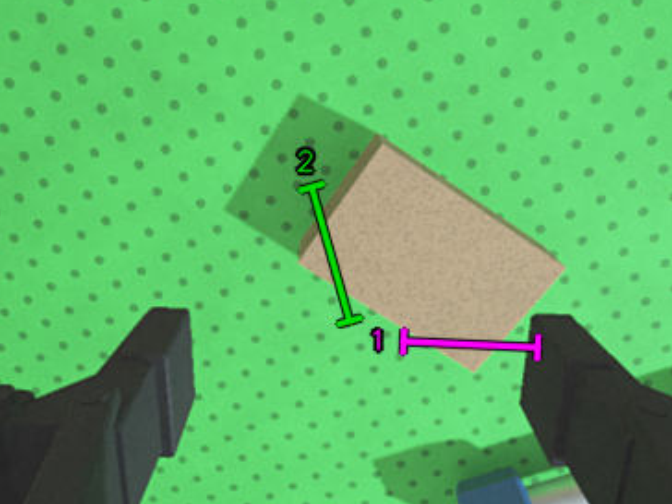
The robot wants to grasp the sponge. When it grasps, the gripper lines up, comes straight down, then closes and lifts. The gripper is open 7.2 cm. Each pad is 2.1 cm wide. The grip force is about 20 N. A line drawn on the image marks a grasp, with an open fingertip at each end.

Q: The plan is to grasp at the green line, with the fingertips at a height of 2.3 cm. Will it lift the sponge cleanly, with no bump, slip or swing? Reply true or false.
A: false
